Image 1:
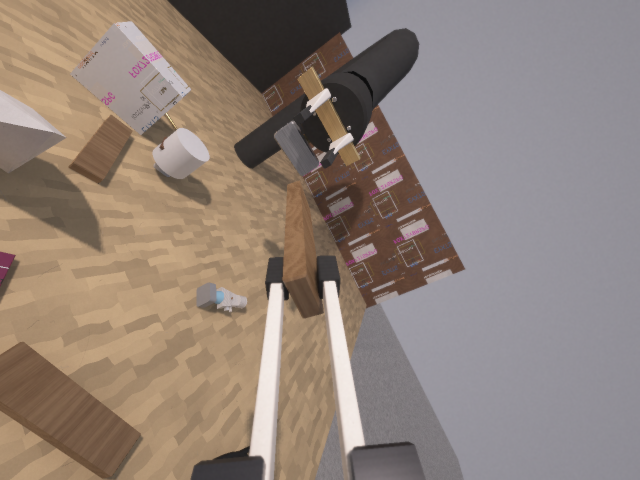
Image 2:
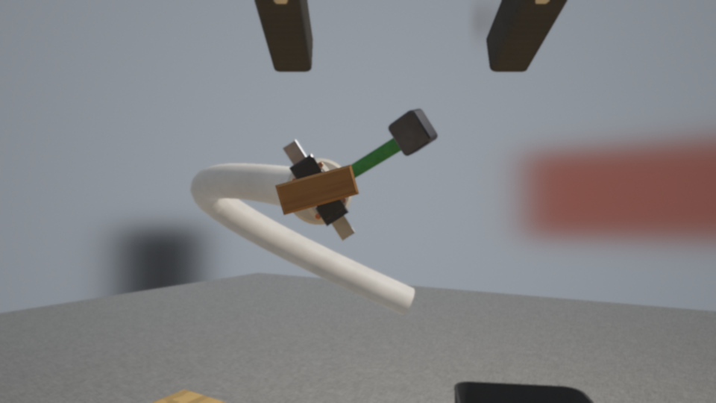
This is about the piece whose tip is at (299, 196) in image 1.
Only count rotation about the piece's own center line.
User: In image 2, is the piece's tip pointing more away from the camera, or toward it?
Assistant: toward
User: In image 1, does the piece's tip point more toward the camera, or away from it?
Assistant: away
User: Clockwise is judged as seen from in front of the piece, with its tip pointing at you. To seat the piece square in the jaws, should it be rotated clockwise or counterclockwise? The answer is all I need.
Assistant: counterclockwise
